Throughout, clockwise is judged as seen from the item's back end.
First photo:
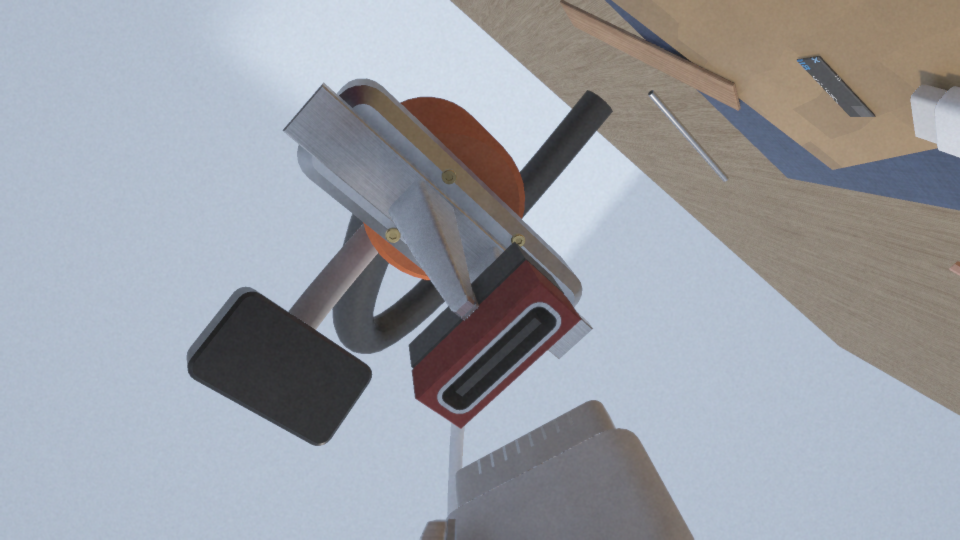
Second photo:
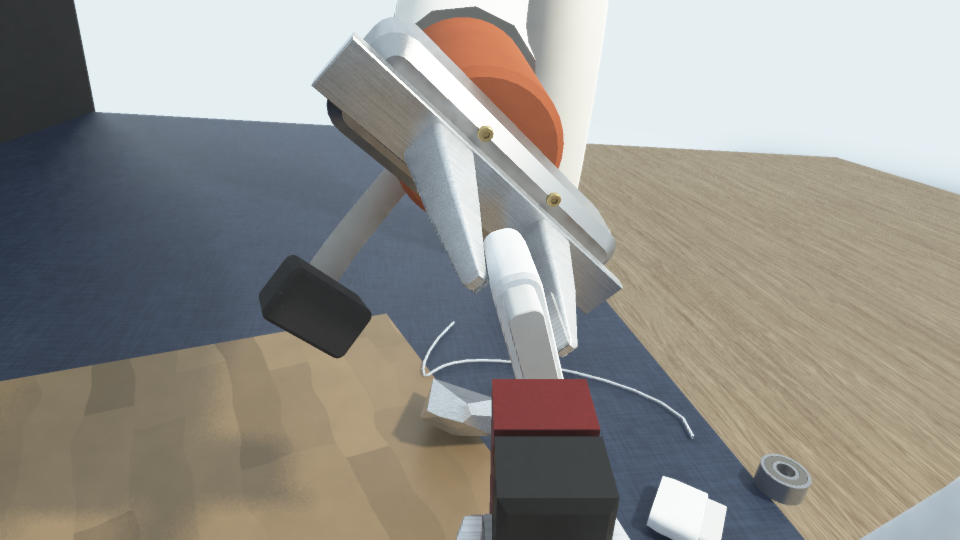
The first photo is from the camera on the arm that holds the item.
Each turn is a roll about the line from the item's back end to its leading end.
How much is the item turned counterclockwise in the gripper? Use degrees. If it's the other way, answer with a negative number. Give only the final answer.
+30
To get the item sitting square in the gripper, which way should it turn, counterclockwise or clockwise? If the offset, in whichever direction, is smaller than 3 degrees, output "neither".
clockwise
